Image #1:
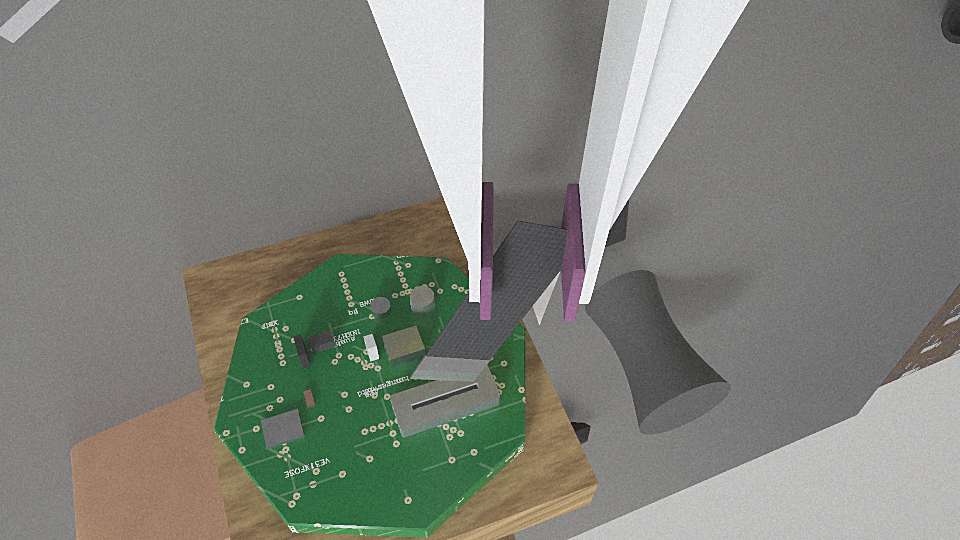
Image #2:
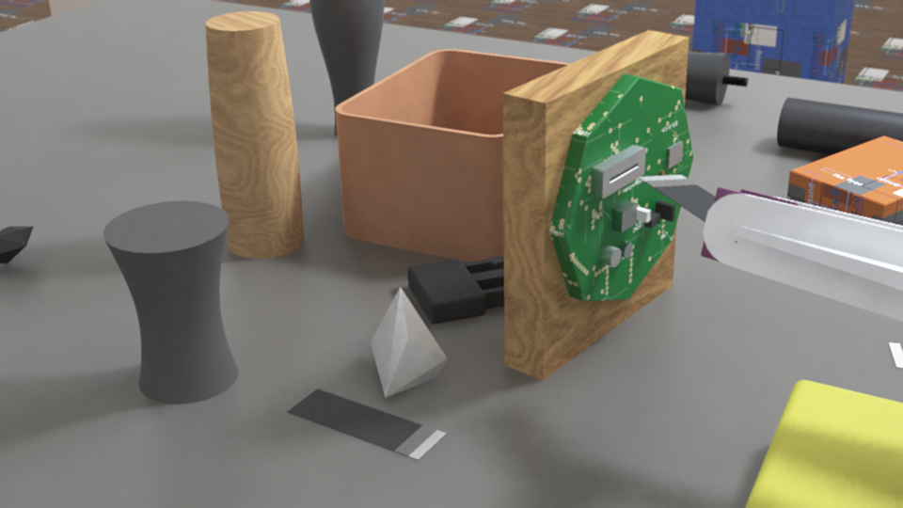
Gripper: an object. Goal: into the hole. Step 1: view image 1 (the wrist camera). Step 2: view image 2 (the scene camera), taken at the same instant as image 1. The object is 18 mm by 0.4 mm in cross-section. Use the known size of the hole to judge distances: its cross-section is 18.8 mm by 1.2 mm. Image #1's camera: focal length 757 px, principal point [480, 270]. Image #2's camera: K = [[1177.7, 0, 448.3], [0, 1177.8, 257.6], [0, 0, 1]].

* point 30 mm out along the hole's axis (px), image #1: [441, 342]
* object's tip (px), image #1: [442, 379]
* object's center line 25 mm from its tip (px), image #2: [700, 202]
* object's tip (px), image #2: [659, 176]
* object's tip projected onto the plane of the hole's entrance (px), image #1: [444, 402]
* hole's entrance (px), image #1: [445, 396]

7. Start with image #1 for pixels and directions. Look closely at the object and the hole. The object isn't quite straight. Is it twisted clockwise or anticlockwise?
clockwise

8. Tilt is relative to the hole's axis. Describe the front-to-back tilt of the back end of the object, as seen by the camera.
Leaning away from the camera

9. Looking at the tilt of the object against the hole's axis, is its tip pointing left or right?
left

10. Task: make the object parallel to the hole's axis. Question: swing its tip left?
no
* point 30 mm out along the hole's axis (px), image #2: [698, 192]
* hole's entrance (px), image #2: [624, 172]
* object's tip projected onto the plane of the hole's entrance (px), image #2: [625, 167]

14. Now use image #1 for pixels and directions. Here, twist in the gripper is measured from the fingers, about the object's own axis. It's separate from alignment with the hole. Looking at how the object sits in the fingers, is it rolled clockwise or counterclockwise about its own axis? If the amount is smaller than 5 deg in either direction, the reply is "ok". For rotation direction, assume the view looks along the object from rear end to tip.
counterclockwise
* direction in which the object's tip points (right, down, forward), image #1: [-0.43, 0.64, 0.64]
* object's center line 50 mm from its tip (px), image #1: [535, 252]
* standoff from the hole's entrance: 14.1 mm

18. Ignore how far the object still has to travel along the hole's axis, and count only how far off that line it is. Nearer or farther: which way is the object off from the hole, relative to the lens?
Nearer

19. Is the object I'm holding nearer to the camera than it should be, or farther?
It's nearer than it should be.
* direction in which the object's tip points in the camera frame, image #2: [-0.39, -0.41, 0.83]
